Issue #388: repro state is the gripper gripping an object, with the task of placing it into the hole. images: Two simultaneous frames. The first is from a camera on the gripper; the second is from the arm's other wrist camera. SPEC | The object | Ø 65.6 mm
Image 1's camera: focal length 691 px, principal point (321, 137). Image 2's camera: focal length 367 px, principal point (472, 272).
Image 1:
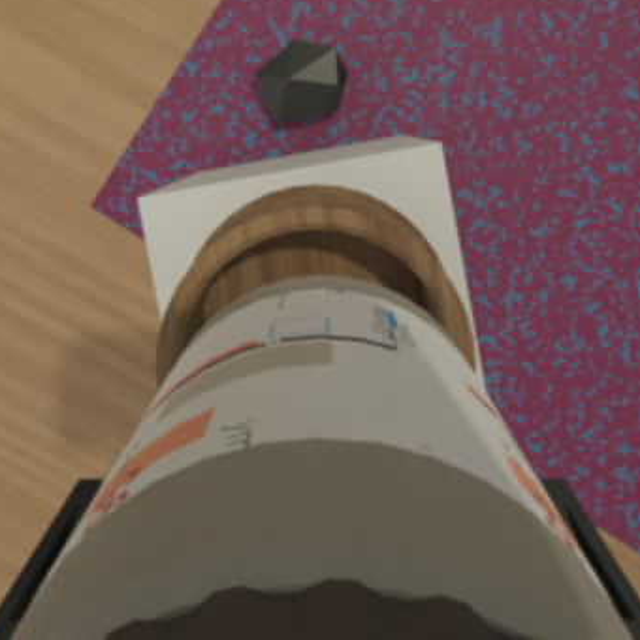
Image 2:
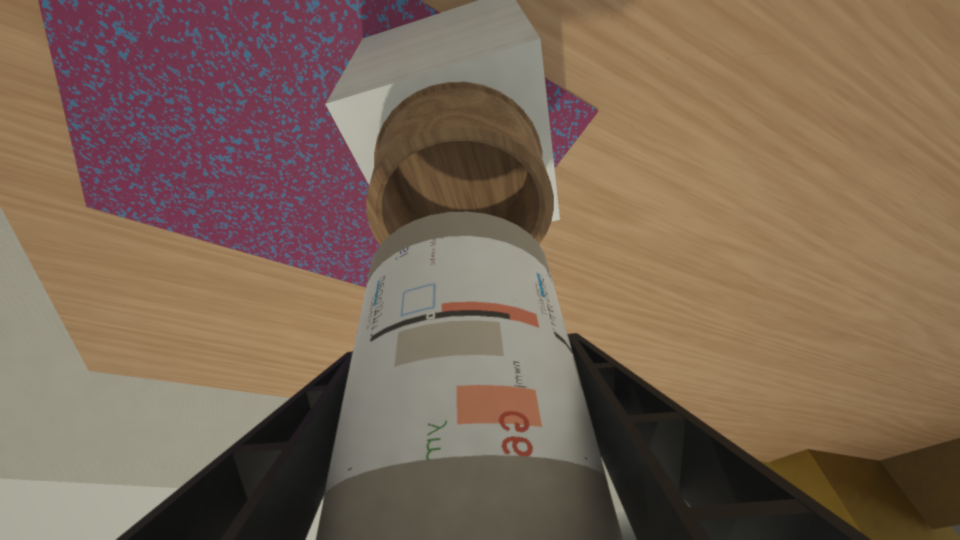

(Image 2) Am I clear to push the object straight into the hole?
Yes. It's lined up and straight, so guide it straight in.
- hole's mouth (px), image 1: (315, 366)
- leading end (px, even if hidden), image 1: (322, 432)
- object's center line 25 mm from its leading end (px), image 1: (322, 499)
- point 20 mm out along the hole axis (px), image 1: (315, 397)
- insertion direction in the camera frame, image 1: [0.00, -0.03, 1.00]
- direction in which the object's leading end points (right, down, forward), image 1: [0.00, -0.03, 1.00]
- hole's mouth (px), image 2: (461, 217)
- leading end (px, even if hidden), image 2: (459, 279)
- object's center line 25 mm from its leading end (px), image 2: (461, 335)
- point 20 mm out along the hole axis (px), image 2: (462, 248)
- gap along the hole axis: 37 mm
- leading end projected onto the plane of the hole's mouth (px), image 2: (457, 218)
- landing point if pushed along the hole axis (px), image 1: (322, 366)
